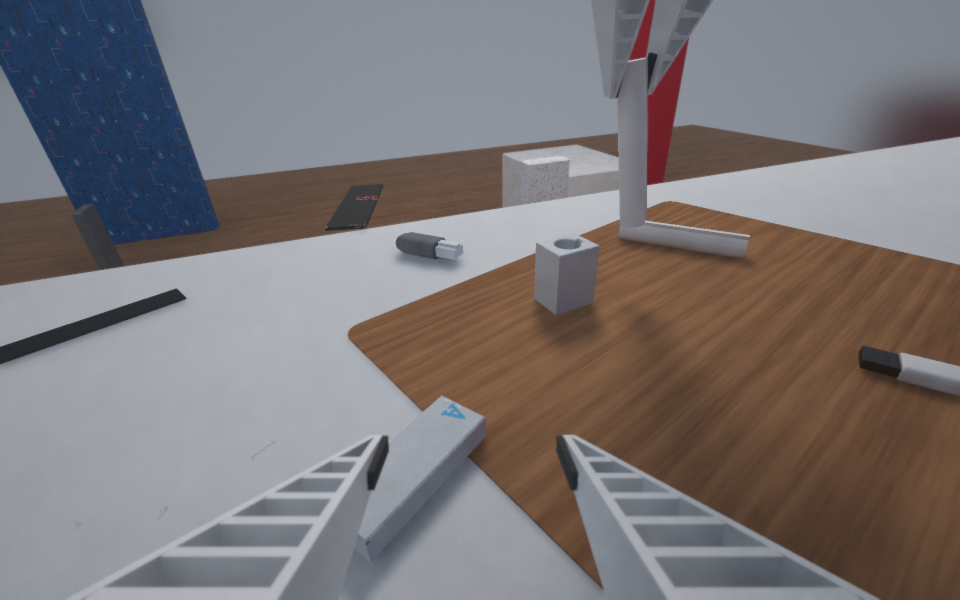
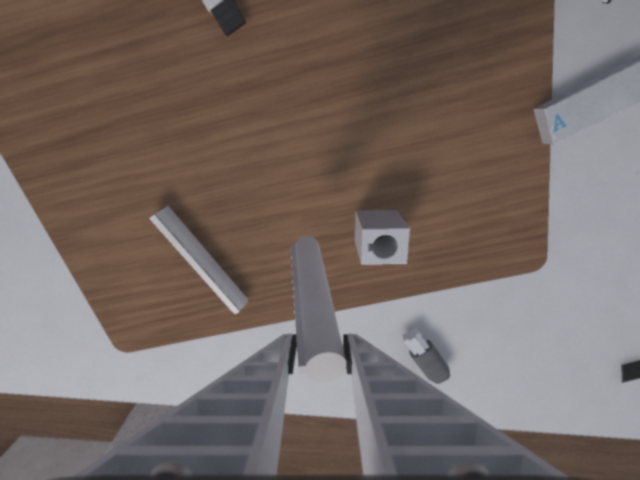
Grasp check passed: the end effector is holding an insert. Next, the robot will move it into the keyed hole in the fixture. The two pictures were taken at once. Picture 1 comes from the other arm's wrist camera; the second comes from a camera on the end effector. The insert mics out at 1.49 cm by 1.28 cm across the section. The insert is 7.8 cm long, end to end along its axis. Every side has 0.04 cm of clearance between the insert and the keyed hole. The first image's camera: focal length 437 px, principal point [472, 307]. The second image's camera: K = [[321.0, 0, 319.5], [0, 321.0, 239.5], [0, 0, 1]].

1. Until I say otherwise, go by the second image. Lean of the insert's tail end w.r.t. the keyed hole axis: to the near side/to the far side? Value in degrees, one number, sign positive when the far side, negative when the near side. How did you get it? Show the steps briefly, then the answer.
If it were straight, the insert would be seen about 23° from end-on
It's seen about 29° from end-on
Its tail end leans 29 - 23 = 6° to the far side, so its tip points to the near side
So: +6
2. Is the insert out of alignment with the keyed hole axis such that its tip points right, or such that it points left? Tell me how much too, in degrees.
left, 5 deg
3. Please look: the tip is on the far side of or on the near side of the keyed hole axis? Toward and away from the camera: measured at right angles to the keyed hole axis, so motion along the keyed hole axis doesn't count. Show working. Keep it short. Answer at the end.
The second image: tip at [306, 247], keyed hole at [385, 246]
The first image: tip at [632, 223], keyed hole at [567, 243]
Let g be the gap along the axis, d the offset away from the second image's camera, and s the offset to the right in the second image
s ≈ -40.3 mm
In the second image it looks -16.8 mm out along the axis: 0.43 g + 0.87 d + 0.24 s = -16.8
In the first image it looks 12.4 mm out along the axis: 0.92 g + 0.25 d - 0.29 s = 12.4
Solving: g = 3.5 mm, d = -9.9 mm
So: near side
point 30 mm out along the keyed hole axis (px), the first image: [571, 185]
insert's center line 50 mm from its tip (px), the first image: [631, 126]
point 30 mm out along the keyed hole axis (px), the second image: [397, 273]
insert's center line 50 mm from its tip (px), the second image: [316, 308]
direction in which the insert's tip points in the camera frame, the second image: [-0.11, -0.45, 0.89]
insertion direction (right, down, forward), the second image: [0.00, -0.37, 0.93]
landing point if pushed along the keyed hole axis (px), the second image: [307, 244]
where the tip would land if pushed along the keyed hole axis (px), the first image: [631, 229]
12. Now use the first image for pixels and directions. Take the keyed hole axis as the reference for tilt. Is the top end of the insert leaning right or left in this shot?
Left.
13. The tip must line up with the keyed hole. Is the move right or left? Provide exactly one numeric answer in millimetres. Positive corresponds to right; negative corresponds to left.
-31.7
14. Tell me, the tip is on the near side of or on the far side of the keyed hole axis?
far side
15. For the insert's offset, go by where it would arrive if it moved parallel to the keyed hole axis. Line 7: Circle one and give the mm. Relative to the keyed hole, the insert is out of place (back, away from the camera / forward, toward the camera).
Back, away from the camera, 26.8 mm
